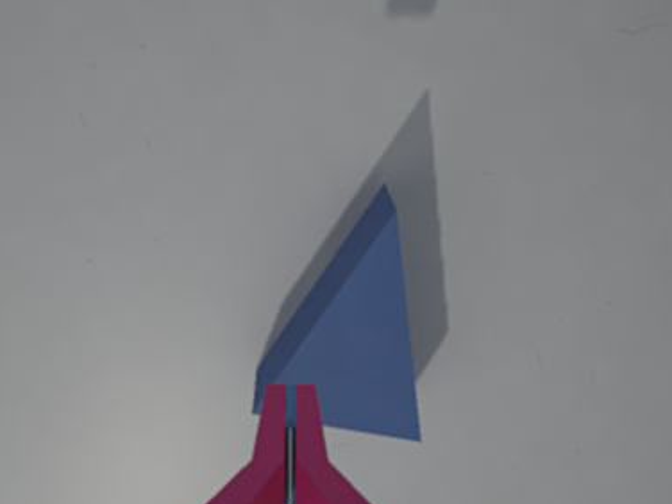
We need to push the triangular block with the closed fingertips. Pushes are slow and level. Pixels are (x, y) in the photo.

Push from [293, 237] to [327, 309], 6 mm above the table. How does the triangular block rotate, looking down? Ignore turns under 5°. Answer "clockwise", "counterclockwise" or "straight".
straight
